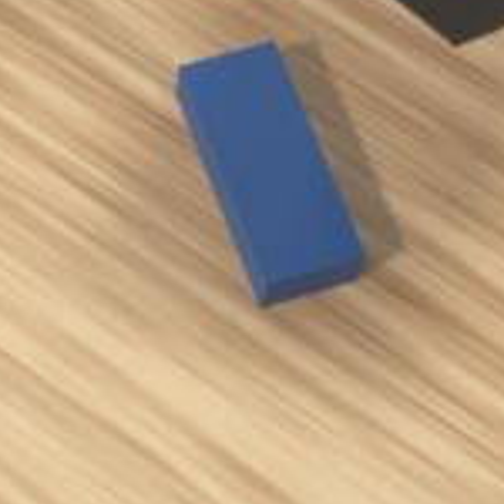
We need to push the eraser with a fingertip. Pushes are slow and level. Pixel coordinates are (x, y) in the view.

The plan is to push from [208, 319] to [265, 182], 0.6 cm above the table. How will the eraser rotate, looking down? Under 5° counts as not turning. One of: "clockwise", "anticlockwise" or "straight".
anticlockwise
